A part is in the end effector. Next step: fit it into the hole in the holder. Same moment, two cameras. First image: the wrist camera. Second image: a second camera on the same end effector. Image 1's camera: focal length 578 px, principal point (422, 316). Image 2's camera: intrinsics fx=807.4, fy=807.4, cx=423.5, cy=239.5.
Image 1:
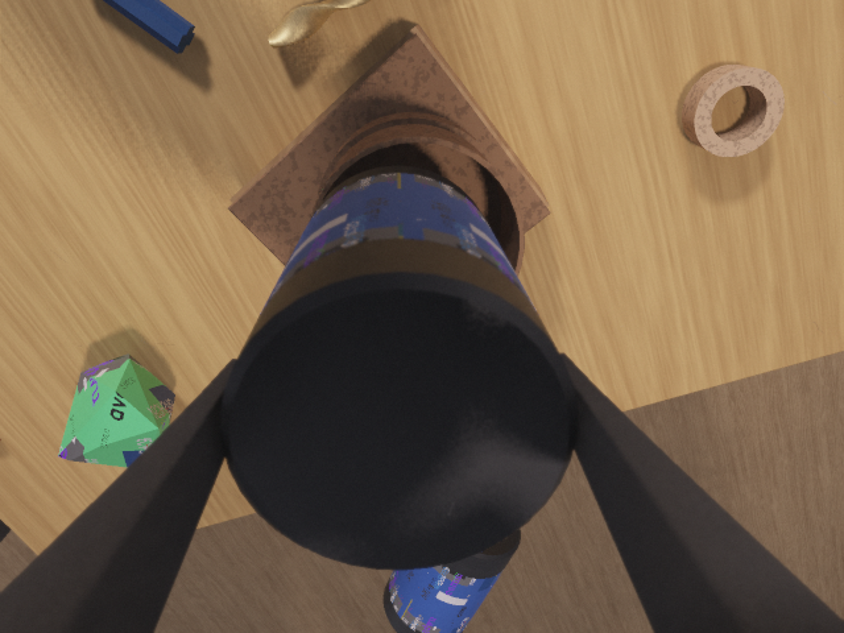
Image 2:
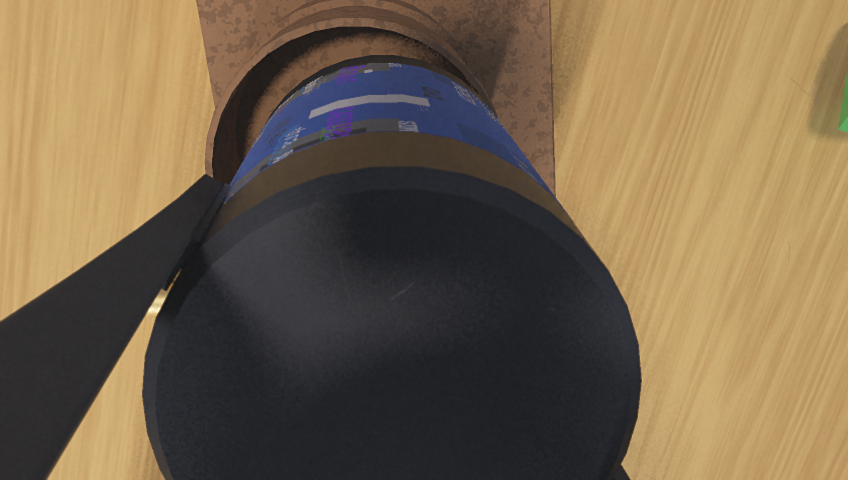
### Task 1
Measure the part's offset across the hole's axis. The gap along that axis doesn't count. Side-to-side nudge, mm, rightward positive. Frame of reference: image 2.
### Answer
-6.1 mm
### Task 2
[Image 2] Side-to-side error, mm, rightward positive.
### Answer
6.1 mm
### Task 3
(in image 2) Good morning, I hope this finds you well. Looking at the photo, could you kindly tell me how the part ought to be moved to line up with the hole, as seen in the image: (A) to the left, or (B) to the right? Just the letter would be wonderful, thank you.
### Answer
A
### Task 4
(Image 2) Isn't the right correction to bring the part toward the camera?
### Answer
Yes
